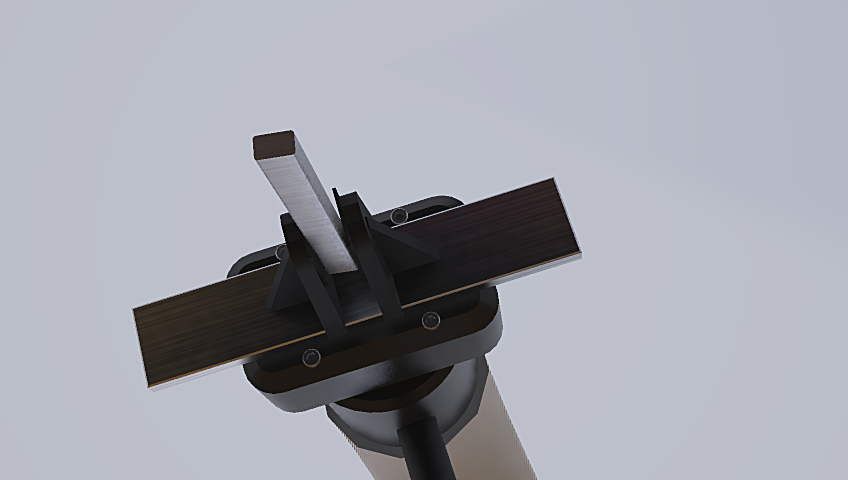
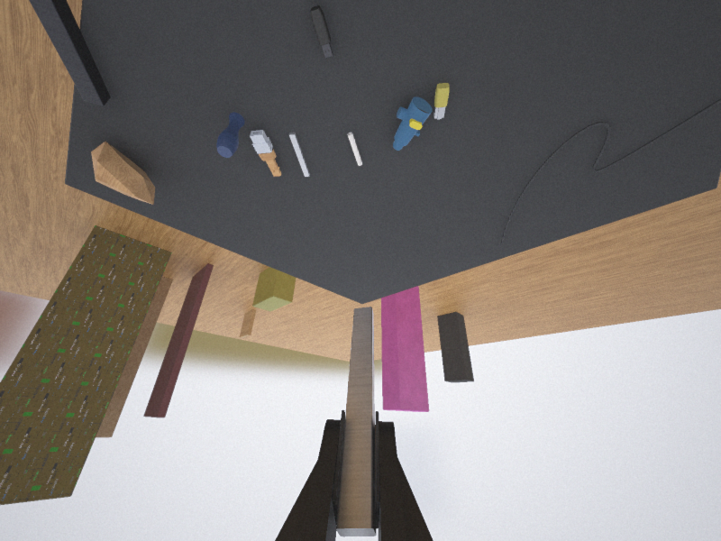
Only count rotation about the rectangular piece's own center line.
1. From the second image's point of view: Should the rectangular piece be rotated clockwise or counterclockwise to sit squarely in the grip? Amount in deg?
9.6 degrees clockwise
